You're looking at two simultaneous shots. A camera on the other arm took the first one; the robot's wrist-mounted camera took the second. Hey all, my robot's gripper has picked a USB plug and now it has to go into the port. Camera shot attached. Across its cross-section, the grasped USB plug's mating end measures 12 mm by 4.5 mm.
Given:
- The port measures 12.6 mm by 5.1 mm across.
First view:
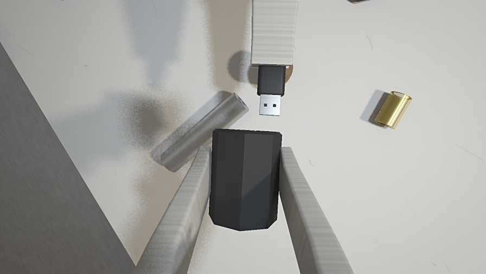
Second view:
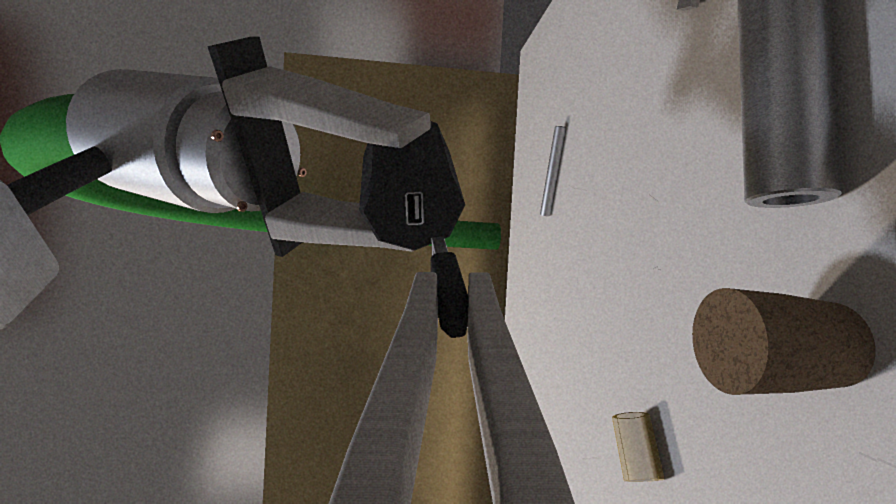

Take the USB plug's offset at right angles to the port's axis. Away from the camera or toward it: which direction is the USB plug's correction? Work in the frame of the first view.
Toward the camera.

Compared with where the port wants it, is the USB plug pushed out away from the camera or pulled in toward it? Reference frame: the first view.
Pushed out

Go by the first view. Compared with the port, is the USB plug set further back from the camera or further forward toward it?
Further back

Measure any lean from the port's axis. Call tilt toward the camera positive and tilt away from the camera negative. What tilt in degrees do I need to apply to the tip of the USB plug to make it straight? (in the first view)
-3°

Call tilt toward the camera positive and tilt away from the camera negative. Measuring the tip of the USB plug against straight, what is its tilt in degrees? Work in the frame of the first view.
+3°

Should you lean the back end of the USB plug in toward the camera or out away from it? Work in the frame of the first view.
toward

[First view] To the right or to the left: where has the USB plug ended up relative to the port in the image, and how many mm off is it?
To the right, 12.5 mm

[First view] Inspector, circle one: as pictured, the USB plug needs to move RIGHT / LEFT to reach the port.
Left

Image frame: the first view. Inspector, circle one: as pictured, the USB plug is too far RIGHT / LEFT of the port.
Right
